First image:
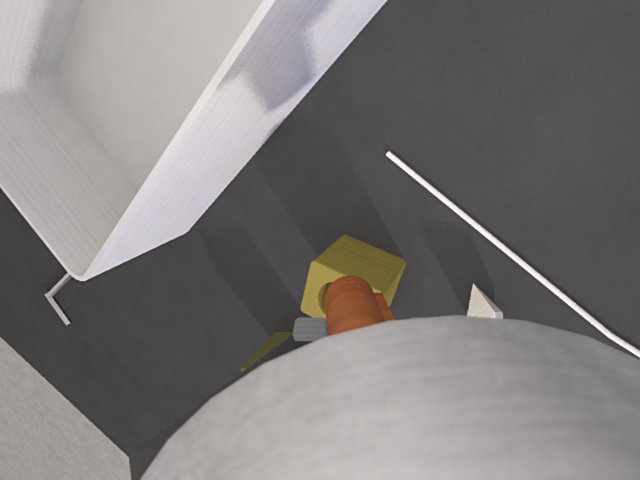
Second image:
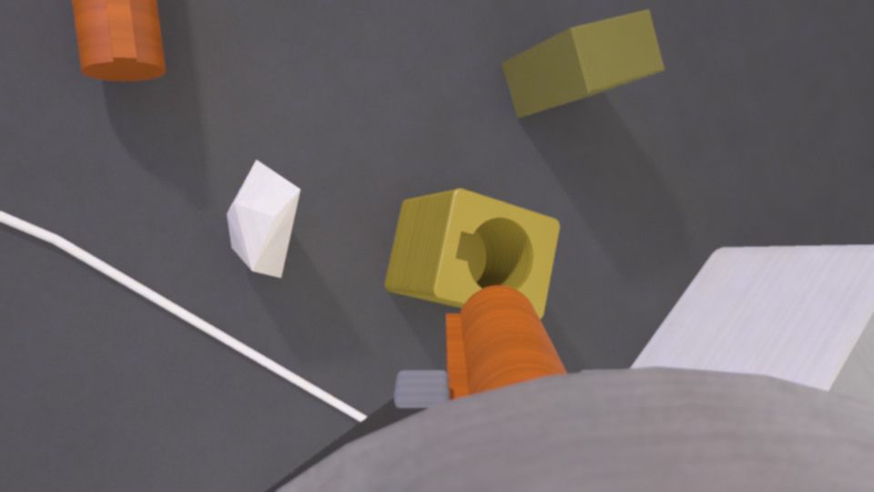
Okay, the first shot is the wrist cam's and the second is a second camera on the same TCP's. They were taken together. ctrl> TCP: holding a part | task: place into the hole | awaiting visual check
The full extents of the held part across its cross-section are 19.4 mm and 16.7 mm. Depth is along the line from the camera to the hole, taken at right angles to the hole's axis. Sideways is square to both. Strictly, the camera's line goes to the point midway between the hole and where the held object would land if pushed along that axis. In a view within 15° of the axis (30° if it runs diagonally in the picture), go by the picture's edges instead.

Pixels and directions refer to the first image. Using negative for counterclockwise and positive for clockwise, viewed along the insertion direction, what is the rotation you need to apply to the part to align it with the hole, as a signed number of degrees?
+16°

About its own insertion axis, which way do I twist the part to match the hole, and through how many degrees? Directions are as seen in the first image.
Clockwise, through 16 degrees.

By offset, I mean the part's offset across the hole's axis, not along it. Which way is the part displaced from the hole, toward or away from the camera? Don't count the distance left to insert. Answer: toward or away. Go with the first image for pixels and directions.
toward

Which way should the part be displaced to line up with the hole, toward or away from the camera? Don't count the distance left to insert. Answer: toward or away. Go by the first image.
away

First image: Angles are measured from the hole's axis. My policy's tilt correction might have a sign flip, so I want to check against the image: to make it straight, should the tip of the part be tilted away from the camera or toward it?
The tip should be tilted toward the camera.

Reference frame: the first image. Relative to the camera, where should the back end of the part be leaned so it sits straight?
Away from the camera

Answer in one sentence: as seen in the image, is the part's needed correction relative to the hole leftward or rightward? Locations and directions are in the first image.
Its needed correction is leftward.

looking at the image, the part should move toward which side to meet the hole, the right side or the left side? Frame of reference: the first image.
the left side

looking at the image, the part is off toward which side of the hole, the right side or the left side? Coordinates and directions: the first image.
the right side

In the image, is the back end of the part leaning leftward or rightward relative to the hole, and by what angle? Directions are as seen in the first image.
Rightward, 15°

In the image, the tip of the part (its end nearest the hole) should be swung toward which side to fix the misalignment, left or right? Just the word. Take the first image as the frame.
right
